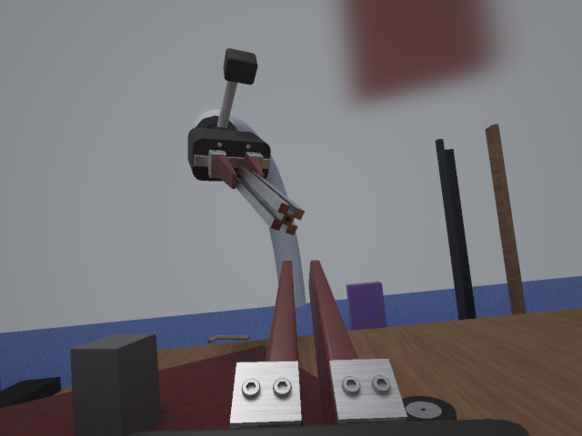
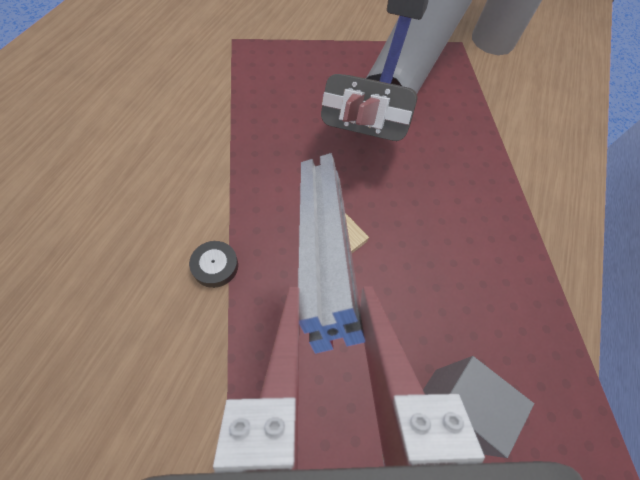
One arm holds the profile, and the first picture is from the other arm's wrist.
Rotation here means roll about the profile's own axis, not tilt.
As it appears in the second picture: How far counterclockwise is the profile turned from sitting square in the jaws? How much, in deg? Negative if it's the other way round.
+19
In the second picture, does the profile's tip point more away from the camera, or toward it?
Away
